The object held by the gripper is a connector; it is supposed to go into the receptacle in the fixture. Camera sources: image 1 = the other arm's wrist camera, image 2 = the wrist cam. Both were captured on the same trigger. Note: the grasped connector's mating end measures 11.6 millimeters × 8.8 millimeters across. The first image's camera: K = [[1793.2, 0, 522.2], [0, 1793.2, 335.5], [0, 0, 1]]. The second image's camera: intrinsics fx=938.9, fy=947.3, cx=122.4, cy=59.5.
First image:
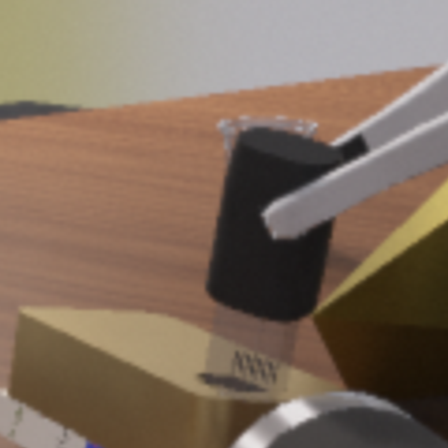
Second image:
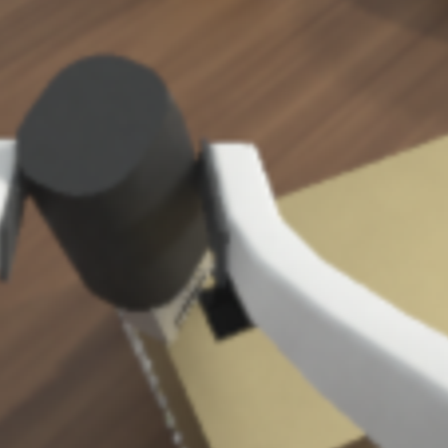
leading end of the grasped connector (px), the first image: (244, 386)
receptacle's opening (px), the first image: (232, 382)
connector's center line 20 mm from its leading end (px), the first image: (266, 270)
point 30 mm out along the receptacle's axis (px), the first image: (259, 201)
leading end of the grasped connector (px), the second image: (171, 295)
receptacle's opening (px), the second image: (247, 300)
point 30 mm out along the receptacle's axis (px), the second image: (282, 182)
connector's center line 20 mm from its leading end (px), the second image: (137, 222)
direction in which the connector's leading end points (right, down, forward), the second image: [0.23, 0.60, 0.77]
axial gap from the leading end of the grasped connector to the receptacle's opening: 1.5 mm
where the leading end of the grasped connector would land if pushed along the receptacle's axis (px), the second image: (170, 300)
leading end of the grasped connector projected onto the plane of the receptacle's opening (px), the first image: (242, 396)

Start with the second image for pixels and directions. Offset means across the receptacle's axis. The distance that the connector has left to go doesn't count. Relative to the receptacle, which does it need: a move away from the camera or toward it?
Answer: away

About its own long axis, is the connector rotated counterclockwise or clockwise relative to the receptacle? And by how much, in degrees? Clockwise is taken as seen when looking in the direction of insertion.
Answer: 36° counterclockwise

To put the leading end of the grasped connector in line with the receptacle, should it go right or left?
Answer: right

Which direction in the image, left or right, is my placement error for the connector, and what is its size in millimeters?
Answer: Left, 9.7 mm

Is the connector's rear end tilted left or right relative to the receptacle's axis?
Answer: left

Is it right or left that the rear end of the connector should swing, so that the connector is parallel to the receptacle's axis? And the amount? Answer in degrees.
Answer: 14° right
